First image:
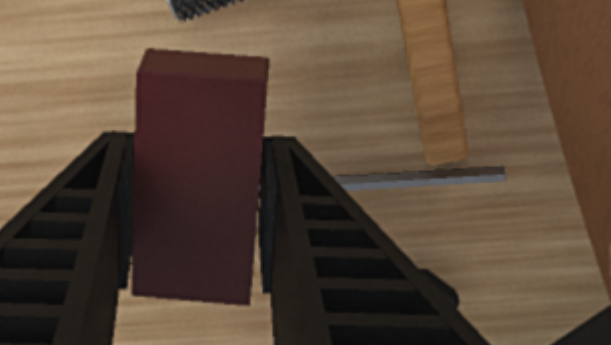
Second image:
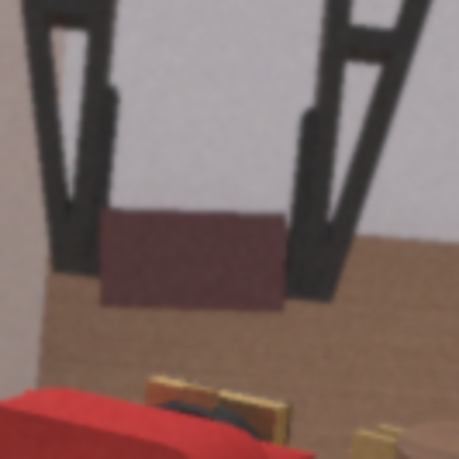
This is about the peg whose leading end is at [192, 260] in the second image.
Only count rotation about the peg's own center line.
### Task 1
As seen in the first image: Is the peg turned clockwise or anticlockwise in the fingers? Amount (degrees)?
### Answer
clockwise, 5°
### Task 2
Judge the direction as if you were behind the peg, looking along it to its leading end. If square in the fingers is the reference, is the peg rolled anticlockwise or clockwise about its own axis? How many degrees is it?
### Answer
clockwise, 5°
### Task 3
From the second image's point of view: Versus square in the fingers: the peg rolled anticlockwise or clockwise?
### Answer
anticlockwise
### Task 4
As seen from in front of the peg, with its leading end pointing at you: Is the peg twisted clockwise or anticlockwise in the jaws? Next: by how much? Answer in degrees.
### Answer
anticlockwise, 5°
